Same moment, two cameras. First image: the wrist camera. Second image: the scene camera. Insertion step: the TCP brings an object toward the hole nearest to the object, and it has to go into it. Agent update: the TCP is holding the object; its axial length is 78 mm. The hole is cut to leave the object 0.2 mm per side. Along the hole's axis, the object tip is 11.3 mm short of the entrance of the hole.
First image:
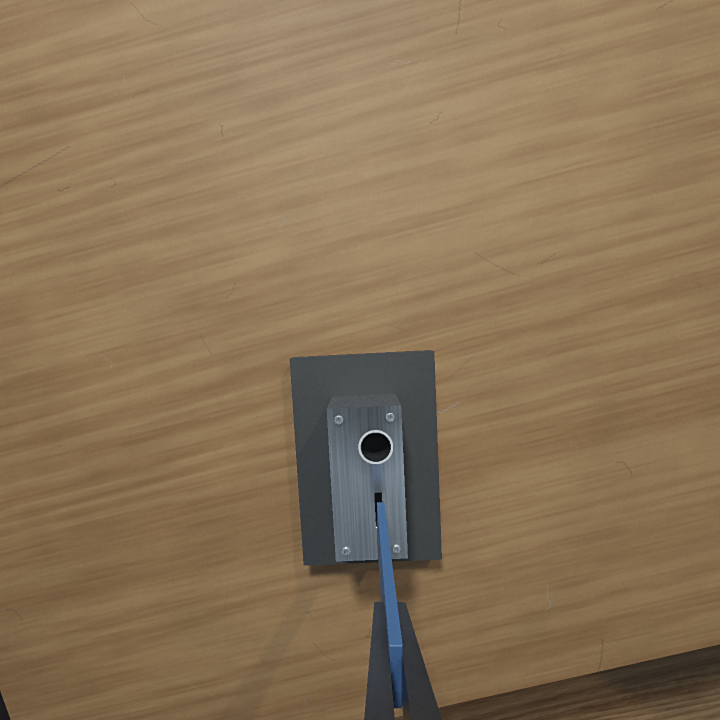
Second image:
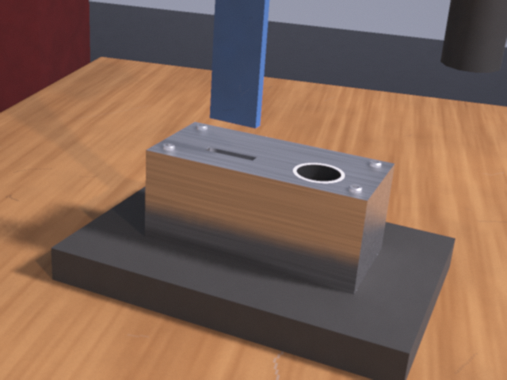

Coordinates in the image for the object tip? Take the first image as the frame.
(380, 520)
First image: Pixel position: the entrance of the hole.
(378, 510)
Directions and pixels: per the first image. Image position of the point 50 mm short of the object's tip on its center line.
(387, 598)
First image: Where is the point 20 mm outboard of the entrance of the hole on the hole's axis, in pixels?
(380, 532)
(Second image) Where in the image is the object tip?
(234, 122)
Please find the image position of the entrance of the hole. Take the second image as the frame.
(230, 153)
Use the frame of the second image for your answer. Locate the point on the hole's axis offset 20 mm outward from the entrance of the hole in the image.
(234, 96)
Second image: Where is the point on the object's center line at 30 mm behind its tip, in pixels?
(240, 32)
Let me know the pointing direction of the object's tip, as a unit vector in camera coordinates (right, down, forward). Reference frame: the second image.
[-0.07, 0.91, 0.40]
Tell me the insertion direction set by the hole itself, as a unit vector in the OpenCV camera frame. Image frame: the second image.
[-0.07, 0.91, 0.40]
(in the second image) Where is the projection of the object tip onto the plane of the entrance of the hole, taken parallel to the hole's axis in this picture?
(232, 154)
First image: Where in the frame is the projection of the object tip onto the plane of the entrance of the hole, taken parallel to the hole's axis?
(379, 508)
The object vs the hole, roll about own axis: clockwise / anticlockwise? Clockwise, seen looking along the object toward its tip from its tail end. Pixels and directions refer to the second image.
clockwise
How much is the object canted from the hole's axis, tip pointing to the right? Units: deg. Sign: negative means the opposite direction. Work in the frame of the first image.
0
